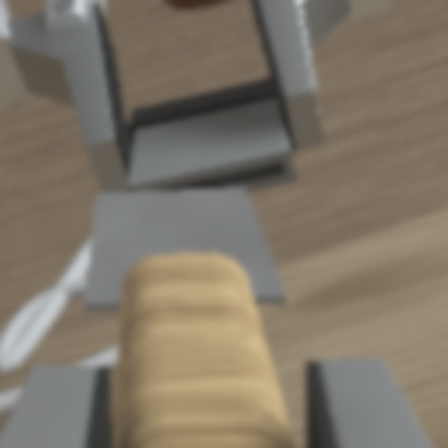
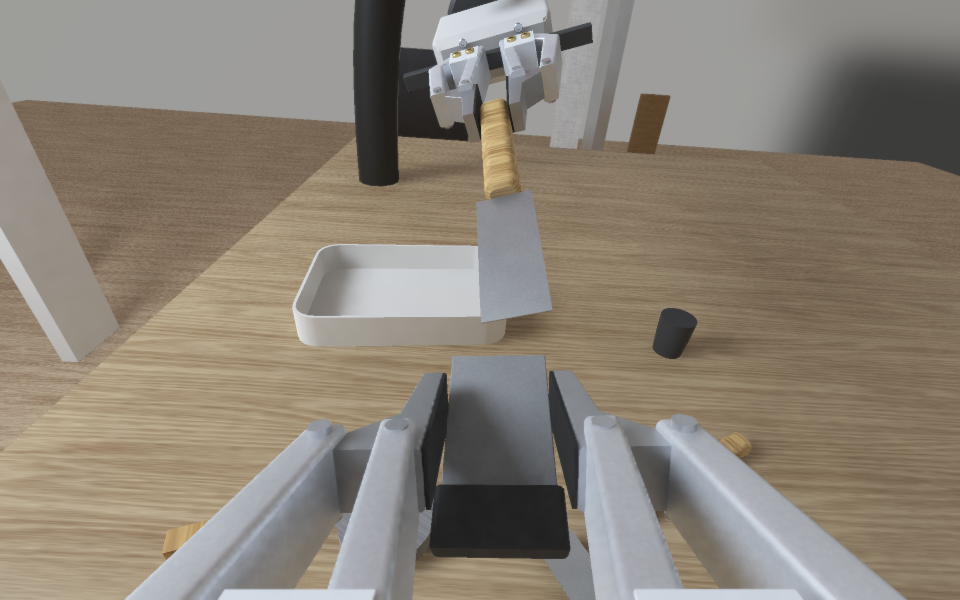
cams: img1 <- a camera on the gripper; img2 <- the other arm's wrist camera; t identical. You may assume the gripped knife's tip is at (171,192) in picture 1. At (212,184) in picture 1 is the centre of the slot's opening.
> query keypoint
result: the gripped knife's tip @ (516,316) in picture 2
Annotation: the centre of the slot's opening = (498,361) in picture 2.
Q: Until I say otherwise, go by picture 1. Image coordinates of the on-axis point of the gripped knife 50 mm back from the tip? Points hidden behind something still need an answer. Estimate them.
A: (181,278)
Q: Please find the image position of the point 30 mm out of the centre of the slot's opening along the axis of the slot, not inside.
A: (215,242)
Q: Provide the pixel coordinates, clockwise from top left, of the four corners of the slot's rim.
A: (138,193), (282,161), (285,174), (141,206)
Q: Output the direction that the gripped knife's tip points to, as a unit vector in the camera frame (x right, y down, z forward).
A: [0.00, -0.13, 0.99]
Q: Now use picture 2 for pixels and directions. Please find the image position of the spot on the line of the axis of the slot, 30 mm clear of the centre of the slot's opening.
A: (498,289)
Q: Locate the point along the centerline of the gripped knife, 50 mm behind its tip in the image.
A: (505,214)
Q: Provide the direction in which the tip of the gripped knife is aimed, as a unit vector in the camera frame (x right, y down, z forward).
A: [0.03, 0.77, -0.64]
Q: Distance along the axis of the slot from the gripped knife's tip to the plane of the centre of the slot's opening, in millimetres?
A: 13.8 mm
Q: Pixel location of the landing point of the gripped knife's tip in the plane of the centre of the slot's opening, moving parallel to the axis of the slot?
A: (517,352)
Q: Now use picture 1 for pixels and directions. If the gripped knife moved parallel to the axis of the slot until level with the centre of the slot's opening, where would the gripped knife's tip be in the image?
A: (172,168)
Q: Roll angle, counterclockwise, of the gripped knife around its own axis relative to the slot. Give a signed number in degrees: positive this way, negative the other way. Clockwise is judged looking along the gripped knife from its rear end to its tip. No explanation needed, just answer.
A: -11
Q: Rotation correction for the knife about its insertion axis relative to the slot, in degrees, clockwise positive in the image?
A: -11
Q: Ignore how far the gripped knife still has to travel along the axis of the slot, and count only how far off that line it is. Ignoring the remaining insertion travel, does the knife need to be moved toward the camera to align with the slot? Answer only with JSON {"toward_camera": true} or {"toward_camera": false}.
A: {"toward_camera": false}
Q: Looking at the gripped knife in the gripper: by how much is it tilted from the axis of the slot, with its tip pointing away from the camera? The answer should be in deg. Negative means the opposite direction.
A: 4
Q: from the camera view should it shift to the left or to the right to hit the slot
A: to the right
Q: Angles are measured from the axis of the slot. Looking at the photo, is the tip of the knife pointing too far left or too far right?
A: It's pointing too far left.
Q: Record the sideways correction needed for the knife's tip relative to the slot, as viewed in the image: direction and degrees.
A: Right, 2°
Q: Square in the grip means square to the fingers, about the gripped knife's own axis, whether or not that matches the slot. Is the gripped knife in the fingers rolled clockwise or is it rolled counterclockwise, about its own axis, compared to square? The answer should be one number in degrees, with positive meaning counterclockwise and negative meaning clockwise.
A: 0
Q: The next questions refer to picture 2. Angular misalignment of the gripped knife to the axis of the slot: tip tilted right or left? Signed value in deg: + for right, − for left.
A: 3
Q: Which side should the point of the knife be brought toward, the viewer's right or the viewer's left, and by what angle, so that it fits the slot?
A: The viewer's left, 3°
